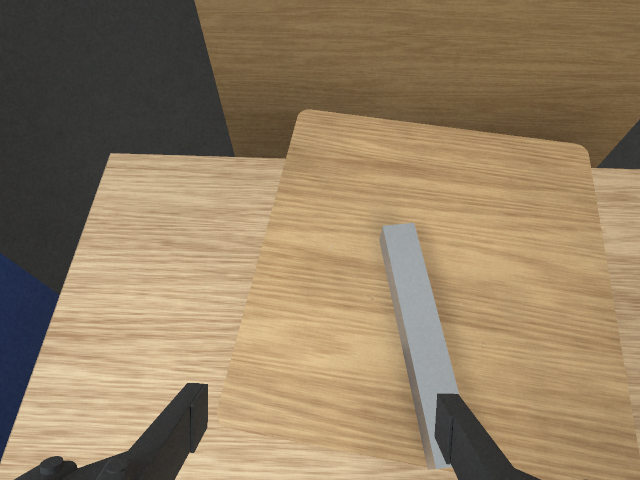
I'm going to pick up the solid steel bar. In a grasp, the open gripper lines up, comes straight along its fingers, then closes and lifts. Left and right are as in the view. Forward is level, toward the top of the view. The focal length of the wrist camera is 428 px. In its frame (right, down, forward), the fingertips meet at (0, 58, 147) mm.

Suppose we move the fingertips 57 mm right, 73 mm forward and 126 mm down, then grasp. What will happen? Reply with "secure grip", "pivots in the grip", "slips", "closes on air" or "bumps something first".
secure grip
